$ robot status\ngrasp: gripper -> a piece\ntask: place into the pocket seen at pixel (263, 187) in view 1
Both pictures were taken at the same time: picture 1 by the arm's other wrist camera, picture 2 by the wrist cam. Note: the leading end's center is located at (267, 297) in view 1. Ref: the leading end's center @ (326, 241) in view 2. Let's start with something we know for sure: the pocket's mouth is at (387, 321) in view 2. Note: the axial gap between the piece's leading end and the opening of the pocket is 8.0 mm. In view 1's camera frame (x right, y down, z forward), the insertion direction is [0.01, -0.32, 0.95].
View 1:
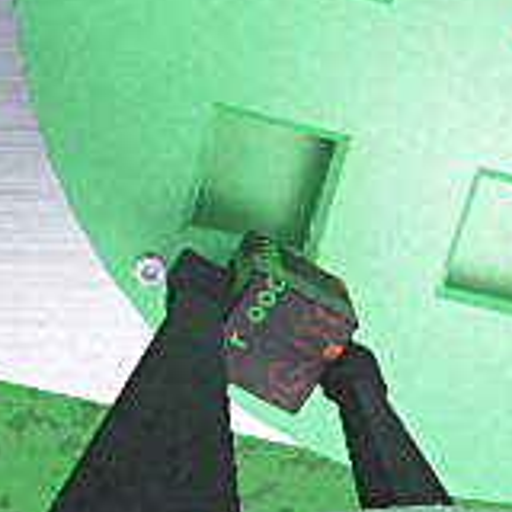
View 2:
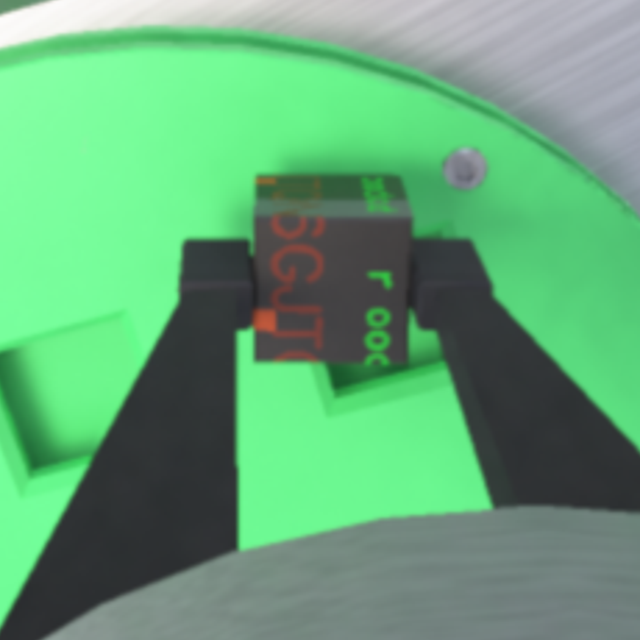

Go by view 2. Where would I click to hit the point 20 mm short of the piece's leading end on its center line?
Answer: (331, 290)
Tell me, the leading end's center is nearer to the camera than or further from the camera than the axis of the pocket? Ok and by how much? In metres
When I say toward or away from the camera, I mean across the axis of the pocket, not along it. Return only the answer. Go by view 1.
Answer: Further, 0.0193 m
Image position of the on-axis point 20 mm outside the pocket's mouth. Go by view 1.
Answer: (270, 216)
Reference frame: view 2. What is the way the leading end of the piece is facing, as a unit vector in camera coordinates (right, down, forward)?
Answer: [0.04, -0.29, 0.96]
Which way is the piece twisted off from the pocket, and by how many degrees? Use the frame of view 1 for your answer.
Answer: Clockwise, 17°
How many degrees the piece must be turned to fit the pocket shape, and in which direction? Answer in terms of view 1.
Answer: 17° counterclockwise
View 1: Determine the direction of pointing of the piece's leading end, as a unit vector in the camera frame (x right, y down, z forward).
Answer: [0.00, -0.36, 0.93]
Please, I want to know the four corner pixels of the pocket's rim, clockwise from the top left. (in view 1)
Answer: (219, 113), (339, 143), (305, 257), (189, 230)
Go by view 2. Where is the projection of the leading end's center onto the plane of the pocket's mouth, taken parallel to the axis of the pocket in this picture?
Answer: (322, 222)
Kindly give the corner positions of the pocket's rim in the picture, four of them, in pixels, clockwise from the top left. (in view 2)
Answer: (295, 274), (443, 234), (478, 367), (335, 404)
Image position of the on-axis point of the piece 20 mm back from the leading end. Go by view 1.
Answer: (276, 344)
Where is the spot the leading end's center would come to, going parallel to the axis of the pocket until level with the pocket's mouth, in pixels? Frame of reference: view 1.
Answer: (265, 283)
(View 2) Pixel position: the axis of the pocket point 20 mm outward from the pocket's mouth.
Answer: (403, 380)
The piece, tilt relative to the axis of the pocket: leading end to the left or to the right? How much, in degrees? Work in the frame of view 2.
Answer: Right, 1°
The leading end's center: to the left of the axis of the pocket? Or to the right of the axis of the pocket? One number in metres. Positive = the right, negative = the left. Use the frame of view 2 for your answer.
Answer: -0.0064
